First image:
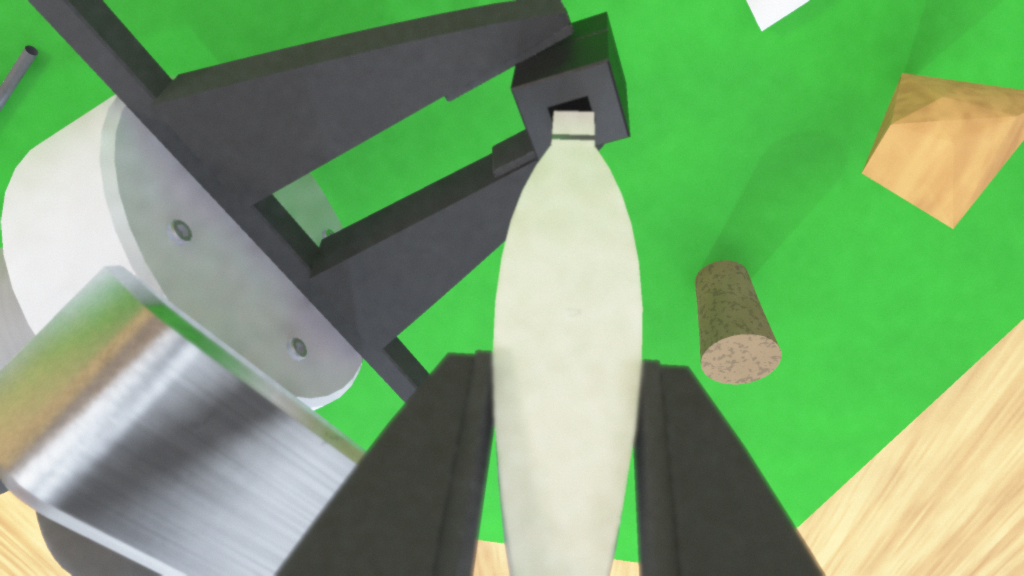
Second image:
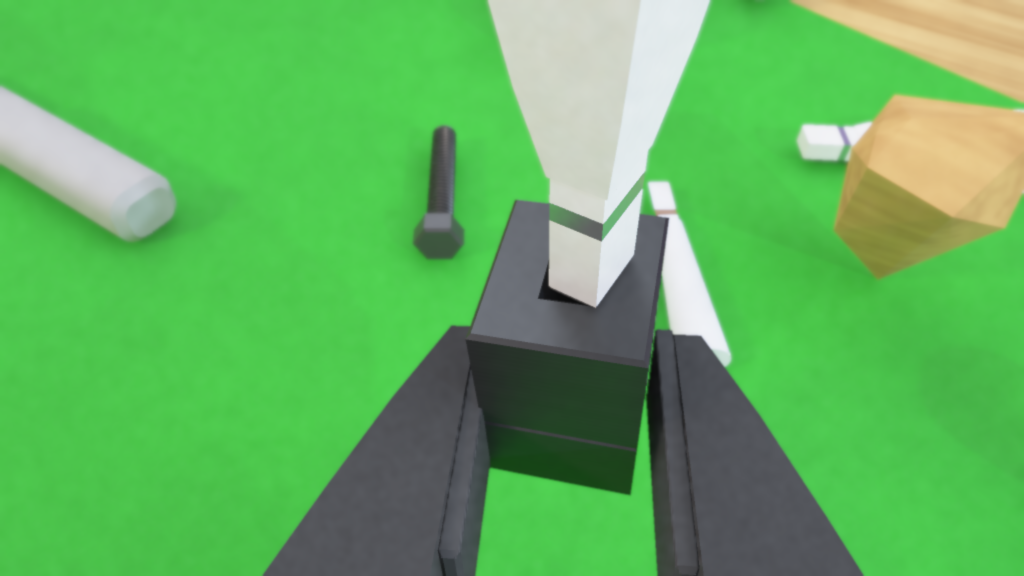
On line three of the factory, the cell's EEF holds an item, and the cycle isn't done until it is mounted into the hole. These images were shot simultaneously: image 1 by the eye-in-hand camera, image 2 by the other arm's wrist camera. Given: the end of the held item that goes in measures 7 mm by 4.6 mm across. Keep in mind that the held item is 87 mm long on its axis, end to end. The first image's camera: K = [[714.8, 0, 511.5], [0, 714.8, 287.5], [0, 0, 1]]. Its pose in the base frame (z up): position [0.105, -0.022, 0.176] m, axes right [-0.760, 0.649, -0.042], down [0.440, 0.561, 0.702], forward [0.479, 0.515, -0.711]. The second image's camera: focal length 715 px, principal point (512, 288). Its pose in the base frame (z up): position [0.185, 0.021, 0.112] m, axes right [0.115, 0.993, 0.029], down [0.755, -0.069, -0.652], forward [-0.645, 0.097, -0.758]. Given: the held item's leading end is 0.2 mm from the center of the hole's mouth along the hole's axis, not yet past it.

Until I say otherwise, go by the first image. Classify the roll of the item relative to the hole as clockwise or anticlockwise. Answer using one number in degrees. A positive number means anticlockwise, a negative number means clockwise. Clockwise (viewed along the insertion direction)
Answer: -19

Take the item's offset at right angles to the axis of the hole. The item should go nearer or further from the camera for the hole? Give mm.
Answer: Nearer, 2 mm.

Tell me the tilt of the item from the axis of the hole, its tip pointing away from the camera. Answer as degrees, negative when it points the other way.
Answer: -2

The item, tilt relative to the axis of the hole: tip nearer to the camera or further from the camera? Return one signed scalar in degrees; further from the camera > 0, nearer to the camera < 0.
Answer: -2

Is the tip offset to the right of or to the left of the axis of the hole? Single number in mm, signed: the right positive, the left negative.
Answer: 0

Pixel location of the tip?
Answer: (573, 122)

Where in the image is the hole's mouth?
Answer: (571, 114)

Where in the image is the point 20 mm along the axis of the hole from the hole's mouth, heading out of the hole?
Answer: (567, 172)

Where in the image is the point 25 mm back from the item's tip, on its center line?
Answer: (570, 204)

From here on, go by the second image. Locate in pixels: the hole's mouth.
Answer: (574, 271)

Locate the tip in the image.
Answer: (591, 272)

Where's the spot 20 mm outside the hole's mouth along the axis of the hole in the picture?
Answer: (573, 71)

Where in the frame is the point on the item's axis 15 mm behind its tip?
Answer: (602, 133)

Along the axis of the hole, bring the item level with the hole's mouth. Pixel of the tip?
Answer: (591, 274)

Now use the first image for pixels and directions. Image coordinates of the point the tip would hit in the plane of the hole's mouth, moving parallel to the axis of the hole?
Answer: (573, 122)

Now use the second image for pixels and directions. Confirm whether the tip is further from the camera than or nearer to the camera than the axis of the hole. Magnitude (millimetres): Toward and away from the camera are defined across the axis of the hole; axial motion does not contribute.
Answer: 0 mm
